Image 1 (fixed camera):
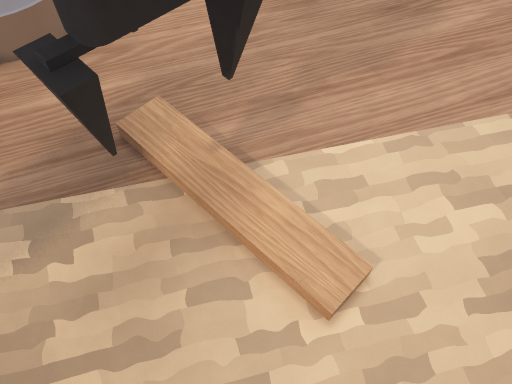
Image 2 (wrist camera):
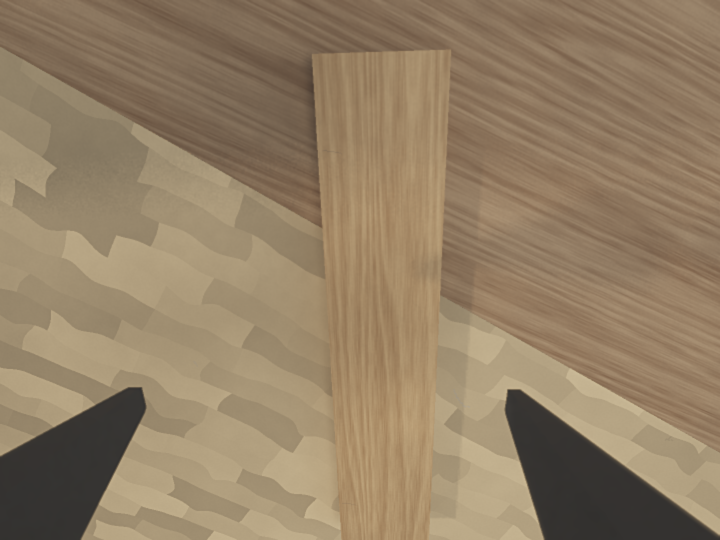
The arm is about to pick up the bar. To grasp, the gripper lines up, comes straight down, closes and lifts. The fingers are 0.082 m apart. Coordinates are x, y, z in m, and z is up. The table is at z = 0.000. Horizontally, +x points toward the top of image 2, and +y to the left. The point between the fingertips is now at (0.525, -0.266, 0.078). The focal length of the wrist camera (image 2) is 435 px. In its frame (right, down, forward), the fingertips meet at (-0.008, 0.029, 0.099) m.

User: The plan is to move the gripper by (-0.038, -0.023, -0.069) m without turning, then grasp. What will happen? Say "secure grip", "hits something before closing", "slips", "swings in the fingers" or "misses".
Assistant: secure grip

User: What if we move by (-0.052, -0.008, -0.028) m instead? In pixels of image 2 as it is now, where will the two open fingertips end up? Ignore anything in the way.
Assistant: (237, 471) and (485, 473)

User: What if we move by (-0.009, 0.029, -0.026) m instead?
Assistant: (94, 366) and (374, 367)
